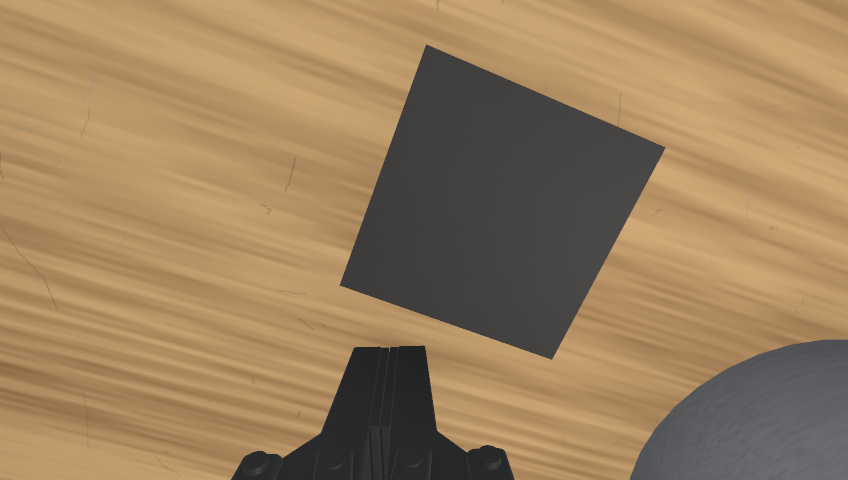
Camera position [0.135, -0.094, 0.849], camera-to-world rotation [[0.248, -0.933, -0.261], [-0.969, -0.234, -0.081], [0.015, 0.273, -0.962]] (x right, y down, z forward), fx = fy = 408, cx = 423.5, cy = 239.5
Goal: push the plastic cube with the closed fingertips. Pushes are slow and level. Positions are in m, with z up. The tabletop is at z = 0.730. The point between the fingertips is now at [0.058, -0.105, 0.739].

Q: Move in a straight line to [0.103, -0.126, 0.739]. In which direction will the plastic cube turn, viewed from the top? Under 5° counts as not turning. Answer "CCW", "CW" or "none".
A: CCW
